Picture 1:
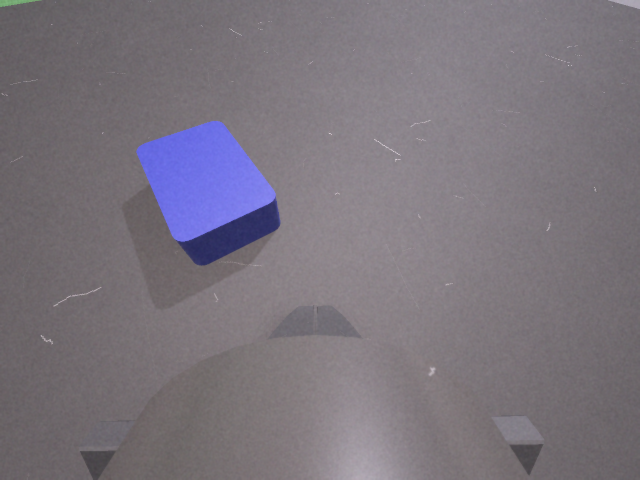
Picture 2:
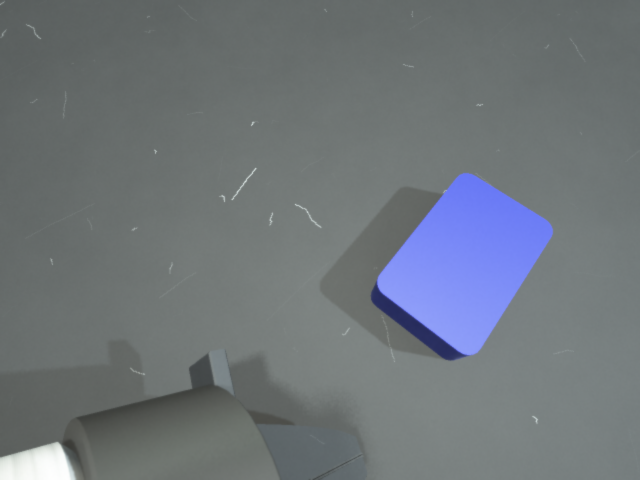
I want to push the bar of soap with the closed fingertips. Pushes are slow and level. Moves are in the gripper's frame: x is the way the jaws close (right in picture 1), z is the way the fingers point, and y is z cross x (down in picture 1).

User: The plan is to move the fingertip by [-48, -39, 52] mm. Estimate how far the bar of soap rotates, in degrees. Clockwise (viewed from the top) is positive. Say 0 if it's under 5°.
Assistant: 0

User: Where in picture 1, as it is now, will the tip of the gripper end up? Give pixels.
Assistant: [221, 198]

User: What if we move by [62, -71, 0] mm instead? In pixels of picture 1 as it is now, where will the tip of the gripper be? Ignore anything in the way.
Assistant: [520, 128]
